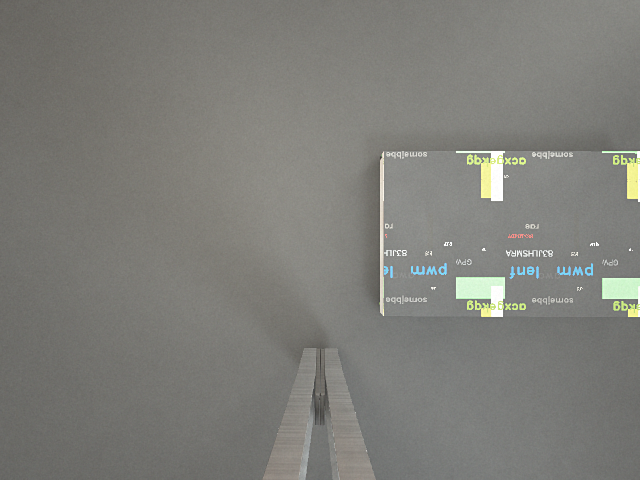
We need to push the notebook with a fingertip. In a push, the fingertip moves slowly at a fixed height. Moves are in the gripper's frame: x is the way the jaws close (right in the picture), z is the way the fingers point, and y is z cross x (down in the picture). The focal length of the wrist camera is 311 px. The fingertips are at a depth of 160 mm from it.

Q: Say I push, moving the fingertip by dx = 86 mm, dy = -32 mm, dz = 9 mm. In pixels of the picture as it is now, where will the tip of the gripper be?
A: (488, 298)

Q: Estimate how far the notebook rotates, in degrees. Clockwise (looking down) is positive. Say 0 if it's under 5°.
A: 0

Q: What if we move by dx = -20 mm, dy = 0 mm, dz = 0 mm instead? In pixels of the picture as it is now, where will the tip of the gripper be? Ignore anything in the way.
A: (282, 361)

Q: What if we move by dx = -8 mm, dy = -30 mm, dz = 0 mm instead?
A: (303, 307)

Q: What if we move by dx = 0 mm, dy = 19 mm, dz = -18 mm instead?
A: (319, 422)
